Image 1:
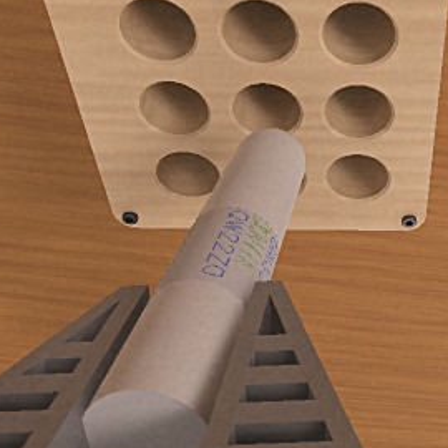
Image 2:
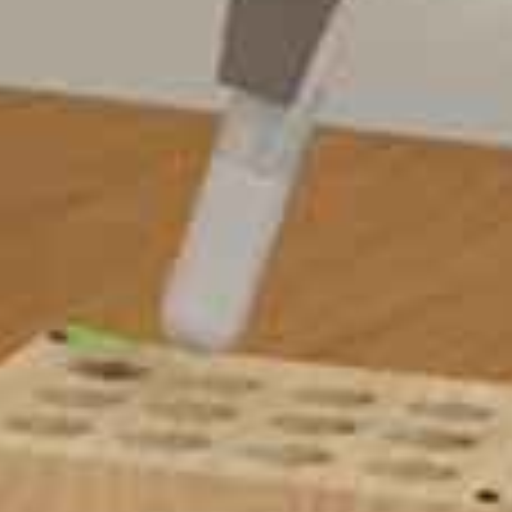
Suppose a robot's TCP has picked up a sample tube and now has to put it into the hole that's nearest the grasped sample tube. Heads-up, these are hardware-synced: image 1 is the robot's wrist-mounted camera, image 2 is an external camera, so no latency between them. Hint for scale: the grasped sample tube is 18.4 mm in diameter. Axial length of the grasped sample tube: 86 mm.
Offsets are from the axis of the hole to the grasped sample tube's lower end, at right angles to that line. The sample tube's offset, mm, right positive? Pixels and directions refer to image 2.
-1.9 mm

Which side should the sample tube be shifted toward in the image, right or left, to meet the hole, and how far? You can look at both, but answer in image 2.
Right, 1.9 mm

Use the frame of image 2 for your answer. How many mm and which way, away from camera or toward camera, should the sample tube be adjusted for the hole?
4.6 mm away from the camera.

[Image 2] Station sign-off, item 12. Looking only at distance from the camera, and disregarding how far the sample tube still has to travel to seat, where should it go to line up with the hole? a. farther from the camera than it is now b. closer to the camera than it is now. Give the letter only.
a

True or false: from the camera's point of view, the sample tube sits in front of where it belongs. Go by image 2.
True

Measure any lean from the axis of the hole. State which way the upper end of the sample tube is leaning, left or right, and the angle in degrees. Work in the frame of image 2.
Right, 15 degrees

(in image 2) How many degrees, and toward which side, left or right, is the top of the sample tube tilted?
15 degrees, right

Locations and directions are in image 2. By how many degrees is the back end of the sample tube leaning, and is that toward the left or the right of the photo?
15°, toward the right.
